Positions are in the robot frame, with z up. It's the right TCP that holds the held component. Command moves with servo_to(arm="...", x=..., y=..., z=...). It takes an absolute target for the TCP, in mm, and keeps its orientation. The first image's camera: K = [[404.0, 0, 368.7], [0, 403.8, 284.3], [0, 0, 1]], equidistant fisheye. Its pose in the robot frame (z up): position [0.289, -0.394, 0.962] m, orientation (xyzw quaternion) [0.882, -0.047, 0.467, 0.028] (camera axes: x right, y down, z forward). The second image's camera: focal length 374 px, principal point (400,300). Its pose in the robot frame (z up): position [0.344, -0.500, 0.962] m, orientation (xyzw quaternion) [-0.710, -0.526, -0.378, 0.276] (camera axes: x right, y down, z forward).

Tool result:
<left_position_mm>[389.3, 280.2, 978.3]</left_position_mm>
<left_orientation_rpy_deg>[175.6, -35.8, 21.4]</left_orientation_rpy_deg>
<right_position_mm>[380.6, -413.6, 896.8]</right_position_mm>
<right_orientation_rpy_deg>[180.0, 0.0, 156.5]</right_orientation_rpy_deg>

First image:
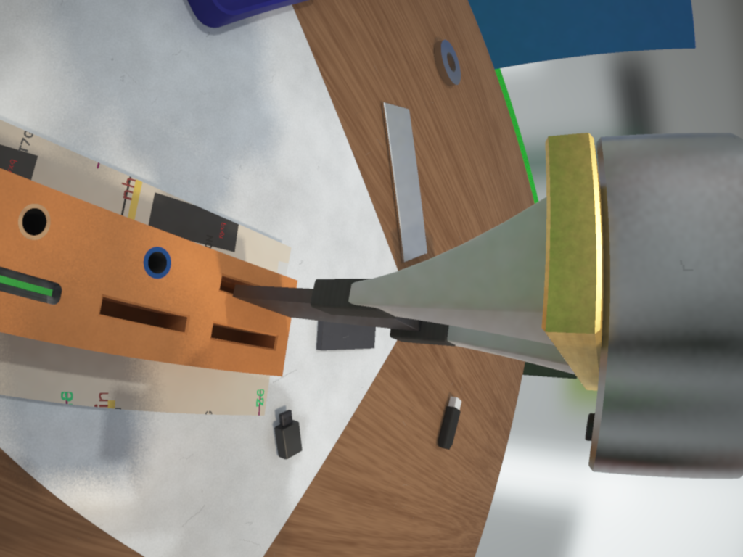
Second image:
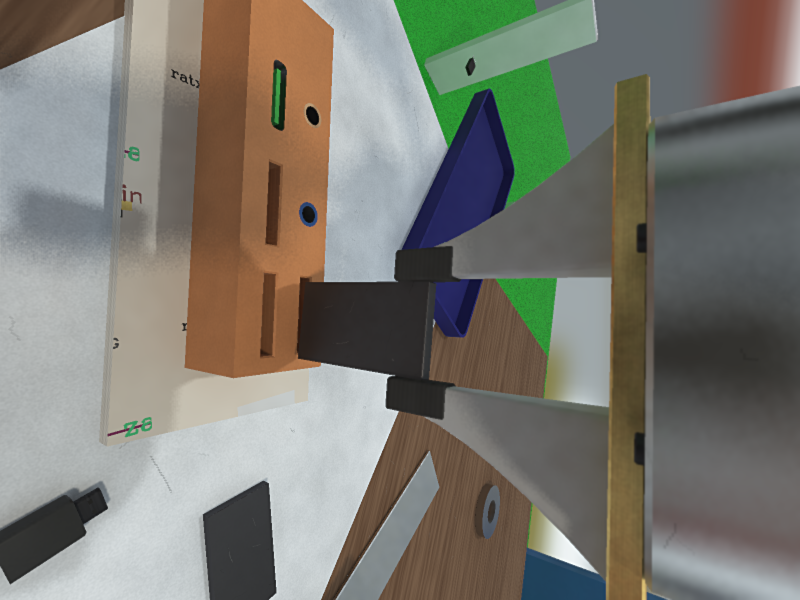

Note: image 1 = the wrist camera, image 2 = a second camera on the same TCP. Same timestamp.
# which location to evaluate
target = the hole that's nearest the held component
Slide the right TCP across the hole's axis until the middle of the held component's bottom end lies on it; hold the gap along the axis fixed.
servo_to(arm="right", x=379.8, y=-410.2, z=896.8)
